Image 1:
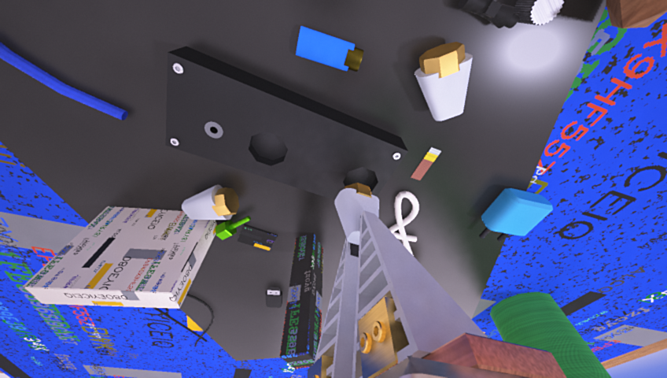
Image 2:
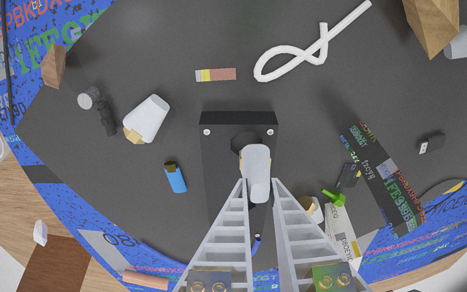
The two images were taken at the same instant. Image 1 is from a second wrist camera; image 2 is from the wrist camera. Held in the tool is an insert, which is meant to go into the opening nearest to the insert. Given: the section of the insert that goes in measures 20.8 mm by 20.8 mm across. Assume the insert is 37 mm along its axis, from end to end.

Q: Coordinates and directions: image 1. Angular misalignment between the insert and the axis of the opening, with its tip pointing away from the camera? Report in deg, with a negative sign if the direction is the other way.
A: -2
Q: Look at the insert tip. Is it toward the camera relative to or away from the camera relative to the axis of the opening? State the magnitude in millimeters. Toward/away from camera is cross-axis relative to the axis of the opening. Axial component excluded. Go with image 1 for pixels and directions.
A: away, 2.9 mm
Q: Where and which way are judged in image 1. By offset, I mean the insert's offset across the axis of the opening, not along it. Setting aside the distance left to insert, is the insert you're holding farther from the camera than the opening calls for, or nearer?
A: Farther
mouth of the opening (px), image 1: [360, 182]
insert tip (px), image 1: [355, 194]
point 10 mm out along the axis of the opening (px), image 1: [362, 190]
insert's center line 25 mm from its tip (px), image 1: [359, 222]
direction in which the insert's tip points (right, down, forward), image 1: [-0.03, -0.64, 0.77]
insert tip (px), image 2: [253, 155]
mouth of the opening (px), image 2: [246, 144]
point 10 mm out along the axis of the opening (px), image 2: [246, 153]
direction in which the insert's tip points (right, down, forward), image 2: [-0.03, -0.57, 0.82]
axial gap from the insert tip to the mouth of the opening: 9.7 mm
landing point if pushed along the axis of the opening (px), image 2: [252, 147]
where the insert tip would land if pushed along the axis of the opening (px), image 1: [354, 186]
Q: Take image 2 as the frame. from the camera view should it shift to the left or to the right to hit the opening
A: to the left
